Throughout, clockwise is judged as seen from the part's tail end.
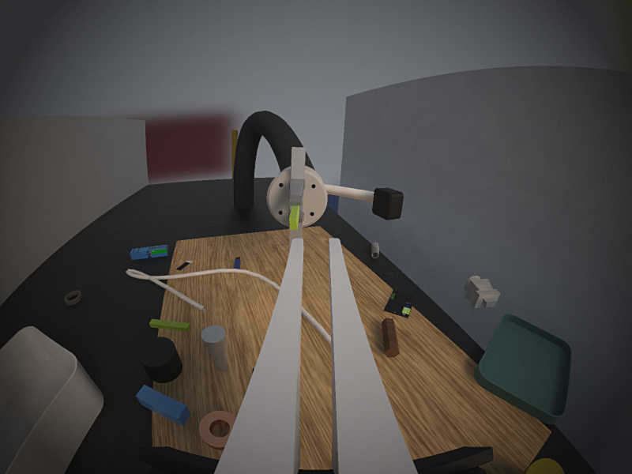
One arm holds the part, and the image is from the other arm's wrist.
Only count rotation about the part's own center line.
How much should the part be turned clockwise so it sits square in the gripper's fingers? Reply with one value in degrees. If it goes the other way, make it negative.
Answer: -8
